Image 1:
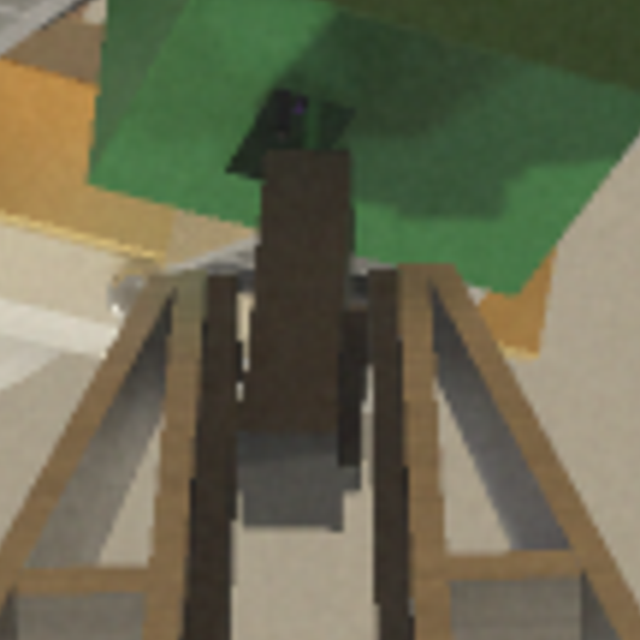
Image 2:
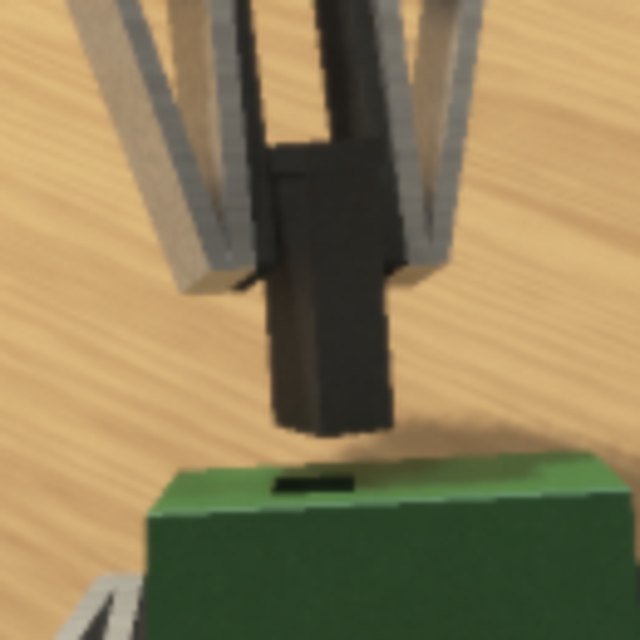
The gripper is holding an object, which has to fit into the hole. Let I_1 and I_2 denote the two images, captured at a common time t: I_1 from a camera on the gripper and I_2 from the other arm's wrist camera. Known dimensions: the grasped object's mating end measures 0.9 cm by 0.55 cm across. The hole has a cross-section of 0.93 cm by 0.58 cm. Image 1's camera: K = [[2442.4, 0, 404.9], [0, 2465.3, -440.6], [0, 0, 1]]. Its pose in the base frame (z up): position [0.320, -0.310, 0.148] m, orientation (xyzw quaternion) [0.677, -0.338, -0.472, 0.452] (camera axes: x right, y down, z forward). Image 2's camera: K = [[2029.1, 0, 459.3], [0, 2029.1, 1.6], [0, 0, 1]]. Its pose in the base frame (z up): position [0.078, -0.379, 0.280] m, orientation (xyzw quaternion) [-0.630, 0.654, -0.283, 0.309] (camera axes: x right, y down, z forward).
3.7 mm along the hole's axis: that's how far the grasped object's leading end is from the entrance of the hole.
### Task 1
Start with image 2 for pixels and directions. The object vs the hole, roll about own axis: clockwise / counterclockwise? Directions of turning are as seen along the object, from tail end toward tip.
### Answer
Counterclockwise

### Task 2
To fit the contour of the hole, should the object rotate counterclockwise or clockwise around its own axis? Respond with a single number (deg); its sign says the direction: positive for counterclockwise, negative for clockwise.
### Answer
-24

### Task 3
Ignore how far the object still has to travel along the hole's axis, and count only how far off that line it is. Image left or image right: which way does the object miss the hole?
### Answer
Image right

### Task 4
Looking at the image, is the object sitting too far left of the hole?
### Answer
No

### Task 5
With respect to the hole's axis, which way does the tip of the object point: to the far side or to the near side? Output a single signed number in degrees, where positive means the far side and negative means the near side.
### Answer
2

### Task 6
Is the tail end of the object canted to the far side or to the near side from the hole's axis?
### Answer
Near side

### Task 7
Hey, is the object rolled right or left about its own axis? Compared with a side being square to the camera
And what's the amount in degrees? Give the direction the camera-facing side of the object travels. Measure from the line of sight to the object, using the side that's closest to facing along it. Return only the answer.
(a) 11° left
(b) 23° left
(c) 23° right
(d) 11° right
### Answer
c

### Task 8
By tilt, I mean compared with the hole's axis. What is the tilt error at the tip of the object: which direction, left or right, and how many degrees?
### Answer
Right, 2°

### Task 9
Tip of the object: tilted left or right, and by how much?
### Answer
Right by 2°
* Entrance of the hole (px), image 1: [289, 141]
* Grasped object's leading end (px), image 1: [311, 190]
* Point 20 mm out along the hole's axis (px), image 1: [280, 413]
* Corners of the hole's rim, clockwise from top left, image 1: [275, 86], [357, 109], [304, 193], [223, 171]
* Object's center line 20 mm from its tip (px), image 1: [288, 478]
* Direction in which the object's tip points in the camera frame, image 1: [0.04, -0.64, 0.77]
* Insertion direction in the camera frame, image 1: [-0.01, -0.62, 0.79]
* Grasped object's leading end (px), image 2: [333, 428]
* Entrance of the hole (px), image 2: [314, 484]
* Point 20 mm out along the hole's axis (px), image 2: [303, 198]
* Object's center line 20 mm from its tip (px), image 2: [314, 144]
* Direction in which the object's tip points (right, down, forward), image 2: [0.07, 1.00, -0.06]
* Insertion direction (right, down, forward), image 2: [0.04, 0.99, -0.11]
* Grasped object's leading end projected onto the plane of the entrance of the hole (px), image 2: [335, 482]
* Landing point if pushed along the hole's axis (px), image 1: [312, 143]
